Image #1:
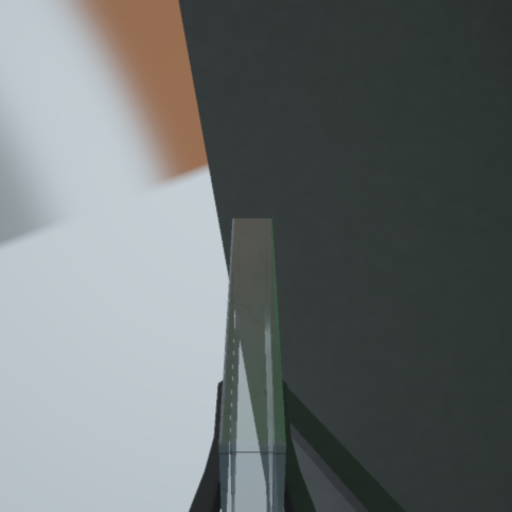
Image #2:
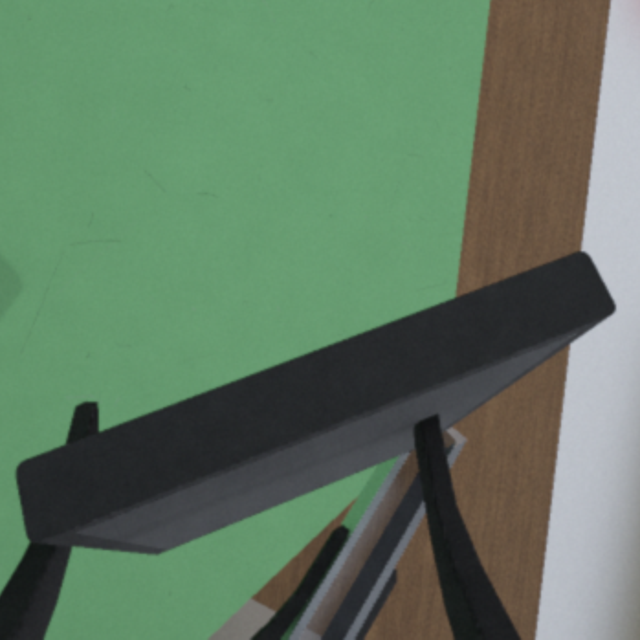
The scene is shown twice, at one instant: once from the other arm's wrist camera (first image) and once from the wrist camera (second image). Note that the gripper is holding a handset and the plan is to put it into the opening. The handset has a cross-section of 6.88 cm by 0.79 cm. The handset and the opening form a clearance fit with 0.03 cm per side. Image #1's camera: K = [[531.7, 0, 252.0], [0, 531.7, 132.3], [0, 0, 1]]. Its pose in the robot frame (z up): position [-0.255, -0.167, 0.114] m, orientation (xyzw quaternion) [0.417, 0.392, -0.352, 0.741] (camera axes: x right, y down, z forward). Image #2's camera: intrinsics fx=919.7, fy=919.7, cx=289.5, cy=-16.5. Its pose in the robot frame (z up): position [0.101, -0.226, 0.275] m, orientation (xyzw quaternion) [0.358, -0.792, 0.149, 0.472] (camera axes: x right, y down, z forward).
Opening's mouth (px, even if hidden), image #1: (252, 424)

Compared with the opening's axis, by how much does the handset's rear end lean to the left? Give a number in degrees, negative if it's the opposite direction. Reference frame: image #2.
5

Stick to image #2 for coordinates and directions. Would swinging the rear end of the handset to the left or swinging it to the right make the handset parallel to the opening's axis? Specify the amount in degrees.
Right, 5°
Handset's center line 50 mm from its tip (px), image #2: (299, 459)
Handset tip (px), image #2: (290, 480)

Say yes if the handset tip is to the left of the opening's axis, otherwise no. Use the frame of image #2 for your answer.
Yes
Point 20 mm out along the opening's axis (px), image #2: (388, 546)
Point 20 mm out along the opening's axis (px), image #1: (252, 470)
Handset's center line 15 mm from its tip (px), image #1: (340, 499)
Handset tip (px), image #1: (341, 461)

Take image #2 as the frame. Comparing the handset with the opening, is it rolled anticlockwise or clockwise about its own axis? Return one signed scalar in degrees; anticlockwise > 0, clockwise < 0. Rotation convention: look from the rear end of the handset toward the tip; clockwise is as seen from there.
-33

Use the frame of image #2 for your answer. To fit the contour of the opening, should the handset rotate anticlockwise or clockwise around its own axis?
Anticlockwise
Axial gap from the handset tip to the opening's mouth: 13.1 mm
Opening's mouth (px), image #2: (371, 553)
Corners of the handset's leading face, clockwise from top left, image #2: (143, 519), (416, 409), (429, 443), (153, 556)

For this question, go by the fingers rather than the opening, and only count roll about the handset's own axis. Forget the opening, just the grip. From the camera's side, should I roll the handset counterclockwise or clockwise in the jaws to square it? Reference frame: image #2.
clockwise

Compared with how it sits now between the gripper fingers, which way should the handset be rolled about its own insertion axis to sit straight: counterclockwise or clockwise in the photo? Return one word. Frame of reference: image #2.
clockwise

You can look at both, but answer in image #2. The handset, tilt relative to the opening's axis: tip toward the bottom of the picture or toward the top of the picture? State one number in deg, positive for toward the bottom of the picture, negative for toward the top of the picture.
-4

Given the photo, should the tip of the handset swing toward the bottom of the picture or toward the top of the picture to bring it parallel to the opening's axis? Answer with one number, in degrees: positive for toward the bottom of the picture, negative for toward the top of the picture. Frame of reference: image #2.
4
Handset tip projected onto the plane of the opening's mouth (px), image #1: (344, 429)
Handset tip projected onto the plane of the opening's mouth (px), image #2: (283, 488)

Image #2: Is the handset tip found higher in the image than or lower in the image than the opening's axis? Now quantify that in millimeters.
Higher, 13.6 mm
